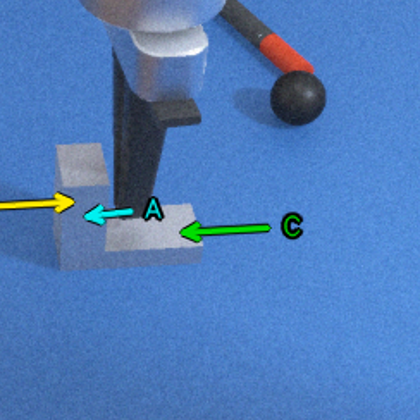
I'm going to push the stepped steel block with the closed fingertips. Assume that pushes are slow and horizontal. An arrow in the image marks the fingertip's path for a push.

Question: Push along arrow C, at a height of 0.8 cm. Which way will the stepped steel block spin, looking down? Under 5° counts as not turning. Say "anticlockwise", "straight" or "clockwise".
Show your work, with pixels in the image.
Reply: The push goes from [267, 228] to [184, 232].
In the image, it goes mostly left.
The center of mass is at [102, 216]. Projected to the push's height, it's at [100, 237].
The push's line passes through the center of mass.
Pushing left, through the center of mass, slides it with almost no turn.
Answer: straight
